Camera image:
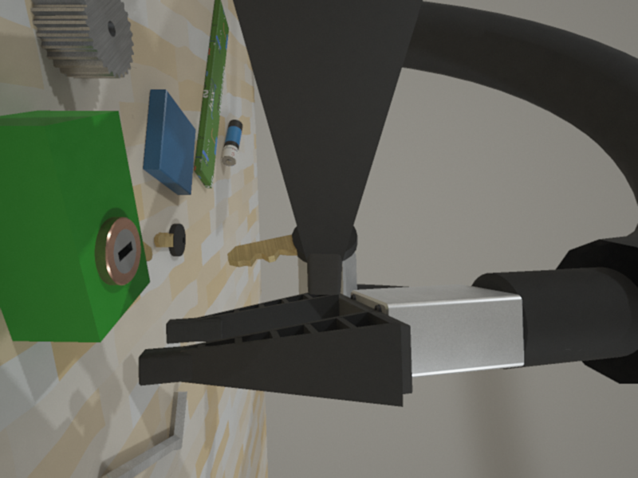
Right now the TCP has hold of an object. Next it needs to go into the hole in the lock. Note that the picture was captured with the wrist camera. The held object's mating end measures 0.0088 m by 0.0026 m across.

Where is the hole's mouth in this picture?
(125, 251)
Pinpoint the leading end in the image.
(228, 259)
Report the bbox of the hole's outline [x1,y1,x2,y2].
[117, 240, 132, 262]
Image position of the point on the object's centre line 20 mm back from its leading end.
(288, 246)
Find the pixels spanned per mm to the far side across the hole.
1.5
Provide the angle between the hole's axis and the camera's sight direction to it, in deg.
63.1
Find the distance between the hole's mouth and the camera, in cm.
14.6 cm
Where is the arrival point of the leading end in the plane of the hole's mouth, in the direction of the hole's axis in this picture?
(121, 258)
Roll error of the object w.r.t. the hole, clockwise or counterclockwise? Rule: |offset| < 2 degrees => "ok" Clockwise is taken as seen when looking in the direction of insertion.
Counterclockwise
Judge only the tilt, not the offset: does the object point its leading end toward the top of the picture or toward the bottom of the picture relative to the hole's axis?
Down
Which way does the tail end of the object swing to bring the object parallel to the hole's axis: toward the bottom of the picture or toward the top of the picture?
Down
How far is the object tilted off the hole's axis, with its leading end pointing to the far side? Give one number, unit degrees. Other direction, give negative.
-8.5
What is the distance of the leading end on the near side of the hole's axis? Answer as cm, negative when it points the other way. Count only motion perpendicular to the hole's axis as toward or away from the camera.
0.22
